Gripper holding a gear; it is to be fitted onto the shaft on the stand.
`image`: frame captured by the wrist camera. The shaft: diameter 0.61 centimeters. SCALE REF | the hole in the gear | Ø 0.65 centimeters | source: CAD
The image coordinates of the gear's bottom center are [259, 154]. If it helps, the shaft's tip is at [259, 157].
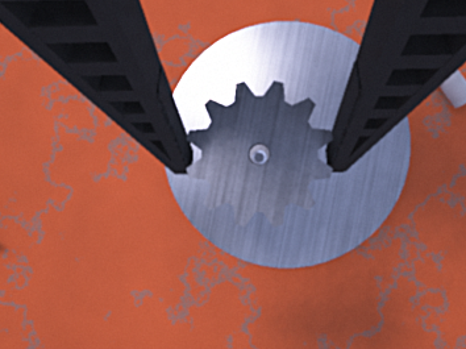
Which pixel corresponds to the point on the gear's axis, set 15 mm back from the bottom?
[259, 154]

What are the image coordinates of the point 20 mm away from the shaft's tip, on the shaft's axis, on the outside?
[259, 154]

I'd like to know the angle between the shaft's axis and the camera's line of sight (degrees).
3°

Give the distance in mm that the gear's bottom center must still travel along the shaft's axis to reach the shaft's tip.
Can't tell exactly when looking along the axis: about 20 to 37 mm. A side view would help.

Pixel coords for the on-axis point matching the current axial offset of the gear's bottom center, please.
[259, 152]

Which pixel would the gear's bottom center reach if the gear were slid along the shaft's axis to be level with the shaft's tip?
[259, 158]

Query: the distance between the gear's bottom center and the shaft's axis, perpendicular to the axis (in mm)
0.5 mm
